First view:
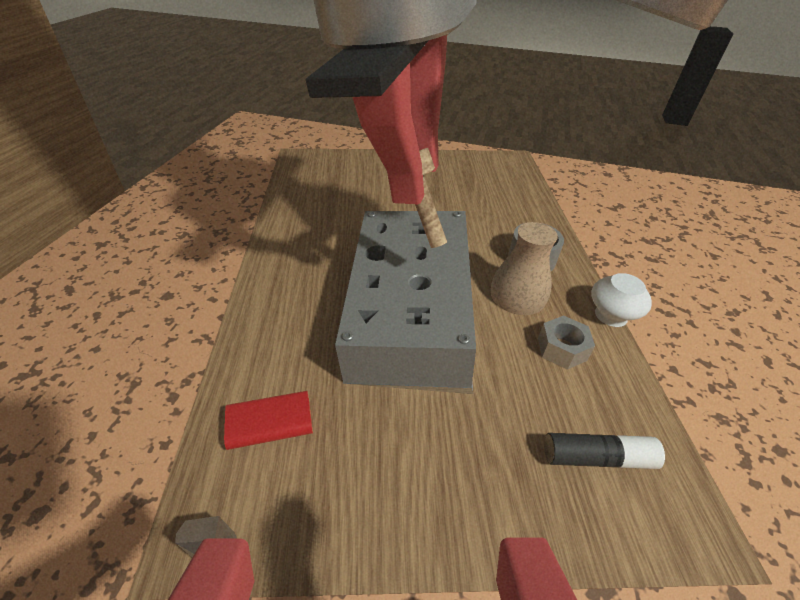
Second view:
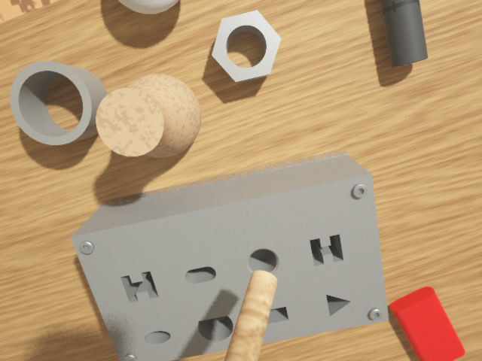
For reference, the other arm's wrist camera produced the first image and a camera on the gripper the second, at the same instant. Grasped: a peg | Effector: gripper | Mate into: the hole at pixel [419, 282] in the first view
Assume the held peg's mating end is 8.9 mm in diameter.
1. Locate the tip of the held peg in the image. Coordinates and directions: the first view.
(438, 244)
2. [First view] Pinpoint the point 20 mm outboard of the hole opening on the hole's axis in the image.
(419, 253)
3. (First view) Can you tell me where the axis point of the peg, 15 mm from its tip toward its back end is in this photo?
(429, 217)
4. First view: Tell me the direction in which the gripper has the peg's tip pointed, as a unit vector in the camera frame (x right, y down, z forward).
[0.36, 0.89, 0.28]
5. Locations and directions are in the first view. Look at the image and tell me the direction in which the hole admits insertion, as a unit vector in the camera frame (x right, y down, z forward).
[0.06, 0.72, 0.69]
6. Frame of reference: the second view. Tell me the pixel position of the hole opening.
(262, 262)
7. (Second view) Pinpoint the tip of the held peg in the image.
(264, 278)
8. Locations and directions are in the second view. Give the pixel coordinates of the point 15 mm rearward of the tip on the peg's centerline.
(252, 321)
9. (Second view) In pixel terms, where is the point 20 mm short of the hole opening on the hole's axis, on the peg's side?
(267, 292)
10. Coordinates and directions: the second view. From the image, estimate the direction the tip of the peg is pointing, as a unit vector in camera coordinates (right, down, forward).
[0.30, -0.66, 0.69]
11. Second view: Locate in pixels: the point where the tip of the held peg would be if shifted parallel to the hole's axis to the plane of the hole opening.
(259, 240)
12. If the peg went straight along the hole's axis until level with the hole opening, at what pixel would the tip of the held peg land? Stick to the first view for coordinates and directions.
(437, 282)
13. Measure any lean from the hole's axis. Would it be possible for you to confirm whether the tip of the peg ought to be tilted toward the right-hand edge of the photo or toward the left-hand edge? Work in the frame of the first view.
It ought to be tilted toward the left-hand edge.
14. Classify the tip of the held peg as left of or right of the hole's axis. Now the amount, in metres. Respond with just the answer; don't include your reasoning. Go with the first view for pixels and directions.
0.0102 m right
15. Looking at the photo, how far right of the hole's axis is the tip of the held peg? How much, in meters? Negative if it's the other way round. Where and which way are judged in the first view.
0.0102
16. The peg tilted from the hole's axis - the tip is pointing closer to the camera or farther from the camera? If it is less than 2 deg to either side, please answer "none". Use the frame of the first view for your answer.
Closer
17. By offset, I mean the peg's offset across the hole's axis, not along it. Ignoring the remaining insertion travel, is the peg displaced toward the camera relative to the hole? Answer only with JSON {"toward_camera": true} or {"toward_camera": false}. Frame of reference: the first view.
{"toward_camera": true}
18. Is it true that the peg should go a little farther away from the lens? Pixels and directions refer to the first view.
Yes
